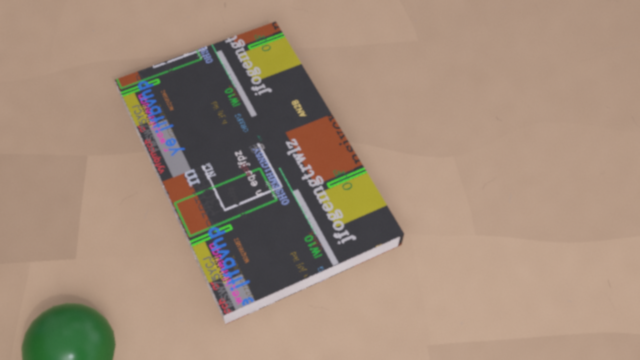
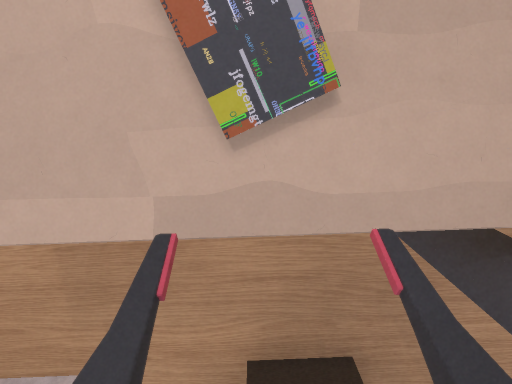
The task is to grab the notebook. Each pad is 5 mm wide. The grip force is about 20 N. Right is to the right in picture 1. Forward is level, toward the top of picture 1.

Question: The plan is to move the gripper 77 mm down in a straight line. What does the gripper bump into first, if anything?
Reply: Nothing
